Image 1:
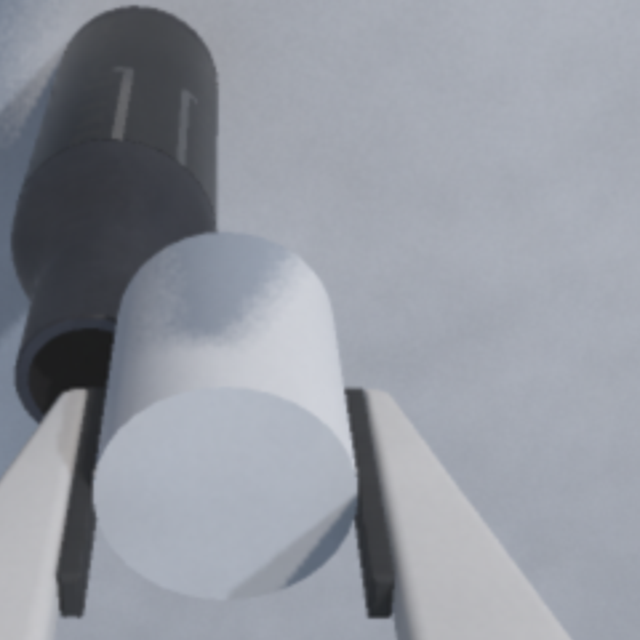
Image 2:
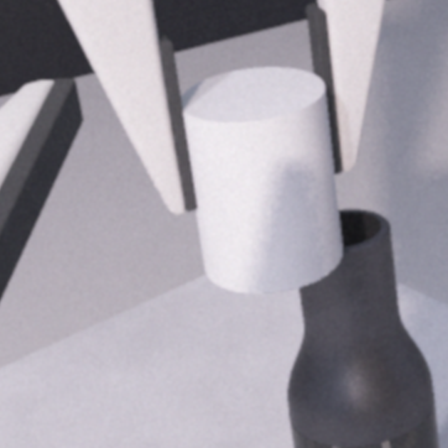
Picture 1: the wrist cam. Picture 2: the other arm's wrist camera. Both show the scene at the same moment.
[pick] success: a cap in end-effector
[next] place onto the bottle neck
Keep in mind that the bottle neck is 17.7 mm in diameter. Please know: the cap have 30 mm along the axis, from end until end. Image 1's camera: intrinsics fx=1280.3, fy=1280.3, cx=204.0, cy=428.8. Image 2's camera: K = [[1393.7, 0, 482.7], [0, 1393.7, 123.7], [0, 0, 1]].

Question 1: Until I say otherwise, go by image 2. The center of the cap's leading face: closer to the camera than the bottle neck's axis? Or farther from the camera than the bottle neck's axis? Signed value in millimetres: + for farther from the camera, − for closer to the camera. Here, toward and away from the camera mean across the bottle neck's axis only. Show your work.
Image 2: leading end at (274, 259), bottle neck at (341, 229)
Image 1: leading end at (225, 329), bottle neck at (92, 383)
Let g be the gap along the axis, d the offset away from image 2's camera, and s the offset to the right in image 2
s ≈ -12.0 mm
In image 2 it looks -3.6 mm out along the axis: 0.9 g + 0.43 d + 0.01 s = -3.6
In image 1 it looks -7.9 mm out along the axis: 0.56 g + 0.83 d - 0.08 s = -7.9
Solving: g = 1.8 mm, d = -11.9 mm
Answer: -11.9
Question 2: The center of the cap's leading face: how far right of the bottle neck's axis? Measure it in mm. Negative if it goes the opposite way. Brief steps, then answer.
Leading end at (274, 259), bottle neck at (341, 229)
Gap along the axis ≈ 1.9 mm
Pushed straight on, it lands at (275, 269)
Its miss has a component of 69.9 px left
Scale that way ≈ 5.81 px/mm
Offset = 69.9 / 5.81 = 12.0 mm
Answer: -12.0
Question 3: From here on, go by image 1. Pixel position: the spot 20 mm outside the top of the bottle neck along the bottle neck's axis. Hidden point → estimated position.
(75, 494)
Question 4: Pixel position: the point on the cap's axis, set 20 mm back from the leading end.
(225, 433)
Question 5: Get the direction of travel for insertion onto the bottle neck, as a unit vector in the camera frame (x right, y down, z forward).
[0.01, -0.58, 0.82]
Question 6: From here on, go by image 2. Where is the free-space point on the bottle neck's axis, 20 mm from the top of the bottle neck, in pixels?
(328, 125)
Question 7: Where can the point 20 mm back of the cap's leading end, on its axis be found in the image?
(260, 152)
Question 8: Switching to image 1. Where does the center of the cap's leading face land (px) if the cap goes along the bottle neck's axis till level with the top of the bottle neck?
(225, 321)
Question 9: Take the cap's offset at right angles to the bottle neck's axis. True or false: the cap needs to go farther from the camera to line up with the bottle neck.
True
